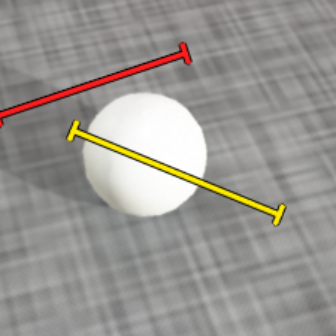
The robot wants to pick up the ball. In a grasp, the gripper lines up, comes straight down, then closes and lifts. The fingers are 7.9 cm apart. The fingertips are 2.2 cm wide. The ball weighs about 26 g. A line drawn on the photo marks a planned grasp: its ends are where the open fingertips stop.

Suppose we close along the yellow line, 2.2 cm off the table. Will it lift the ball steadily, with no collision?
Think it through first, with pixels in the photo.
Open fingertips: (73, 130) and (279, 214)
Way in: clear.
The fingers overlap it by 2.2 cm from their tips.
Width at the pads: 4.2 cm
Once gripped, the pads press on it head-on.
Weight: about 26 g
Center of mass: (144, 154), 0.3 cm horizontally from the middle of where it's gripped
The pads can hold that.
Answer: Yes.
